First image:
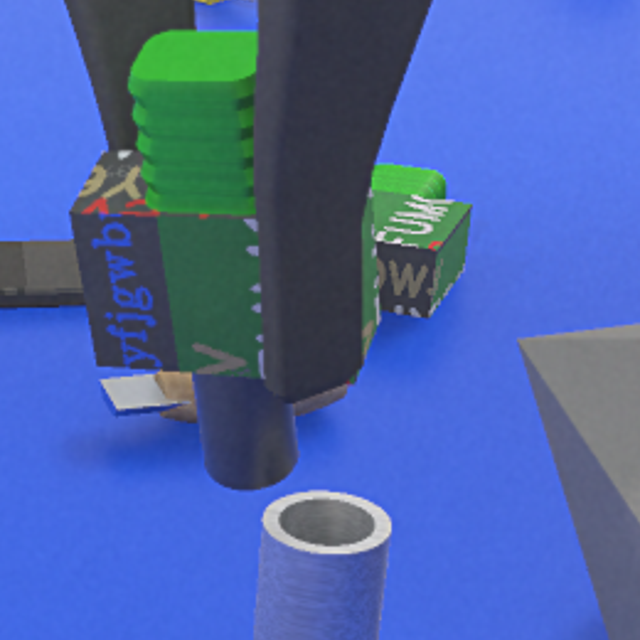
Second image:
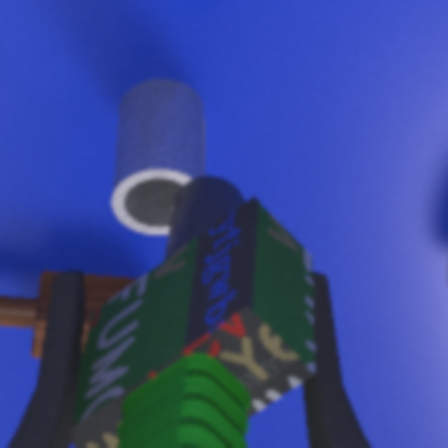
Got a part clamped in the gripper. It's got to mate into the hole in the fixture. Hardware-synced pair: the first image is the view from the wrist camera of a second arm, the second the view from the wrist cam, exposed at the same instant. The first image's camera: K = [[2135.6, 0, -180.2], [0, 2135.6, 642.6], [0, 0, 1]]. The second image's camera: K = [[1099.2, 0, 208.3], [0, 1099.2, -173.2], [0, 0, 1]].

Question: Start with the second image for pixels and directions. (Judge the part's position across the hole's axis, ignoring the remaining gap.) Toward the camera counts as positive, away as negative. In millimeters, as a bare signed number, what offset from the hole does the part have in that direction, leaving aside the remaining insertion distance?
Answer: 5.7
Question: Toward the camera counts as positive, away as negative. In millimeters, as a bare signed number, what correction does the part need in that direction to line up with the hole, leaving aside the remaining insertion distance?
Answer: -5.7
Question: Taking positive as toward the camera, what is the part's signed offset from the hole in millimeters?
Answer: +5.7 mm
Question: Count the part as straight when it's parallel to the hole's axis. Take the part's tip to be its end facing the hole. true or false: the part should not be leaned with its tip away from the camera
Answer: true
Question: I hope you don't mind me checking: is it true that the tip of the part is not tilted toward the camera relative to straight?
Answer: Yes
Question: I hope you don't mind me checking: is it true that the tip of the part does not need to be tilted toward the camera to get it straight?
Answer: No
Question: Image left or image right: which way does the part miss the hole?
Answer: Image right
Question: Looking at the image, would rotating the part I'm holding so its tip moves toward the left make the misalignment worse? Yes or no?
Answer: No
